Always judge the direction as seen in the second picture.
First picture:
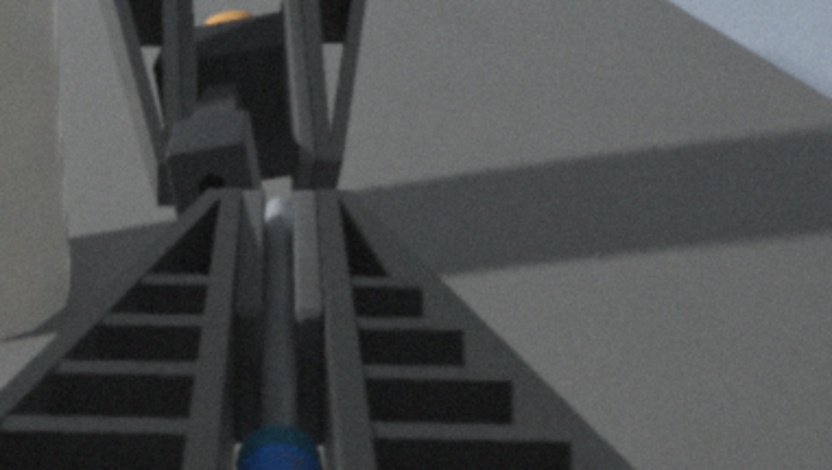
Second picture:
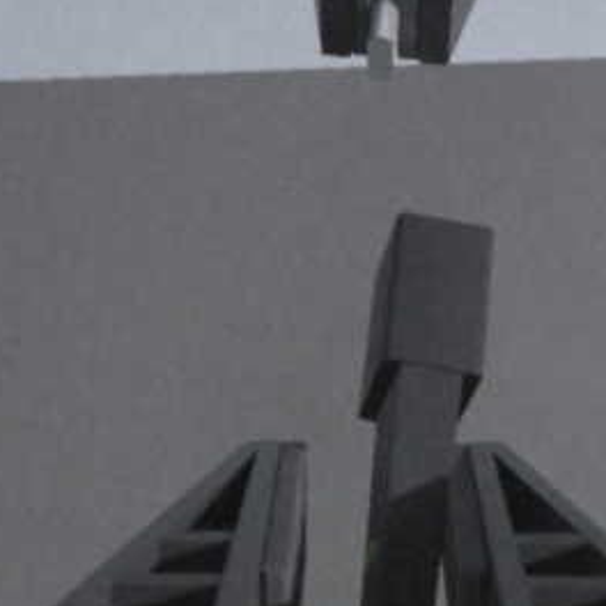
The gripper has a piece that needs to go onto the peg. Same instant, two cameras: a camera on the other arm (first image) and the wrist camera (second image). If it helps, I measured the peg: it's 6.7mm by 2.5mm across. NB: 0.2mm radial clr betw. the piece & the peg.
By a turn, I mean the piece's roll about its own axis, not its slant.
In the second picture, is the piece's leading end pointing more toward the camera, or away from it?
Away
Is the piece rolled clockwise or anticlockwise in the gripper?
Clockwise
